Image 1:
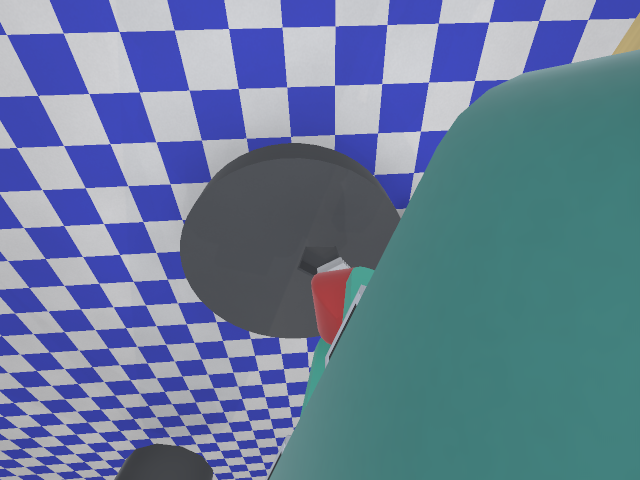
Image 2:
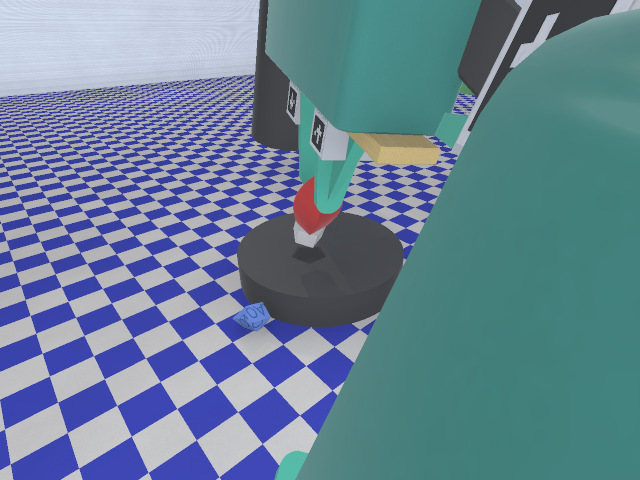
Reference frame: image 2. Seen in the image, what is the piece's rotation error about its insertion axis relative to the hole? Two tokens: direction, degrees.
anticlockwise 26
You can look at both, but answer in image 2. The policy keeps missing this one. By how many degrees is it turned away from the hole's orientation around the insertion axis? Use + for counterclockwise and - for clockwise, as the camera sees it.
26°
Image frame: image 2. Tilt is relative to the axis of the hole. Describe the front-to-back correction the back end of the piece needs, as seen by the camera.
Leaning away from the camera
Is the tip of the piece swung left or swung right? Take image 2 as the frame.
It's swung left.
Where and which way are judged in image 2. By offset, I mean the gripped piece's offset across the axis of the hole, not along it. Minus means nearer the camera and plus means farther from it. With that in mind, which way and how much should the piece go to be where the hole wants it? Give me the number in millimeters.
+7.2 mm
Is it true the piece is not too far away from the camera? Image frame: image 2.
Yes
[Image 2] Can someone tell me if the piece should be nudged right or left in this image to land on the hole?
It should be nudged right.
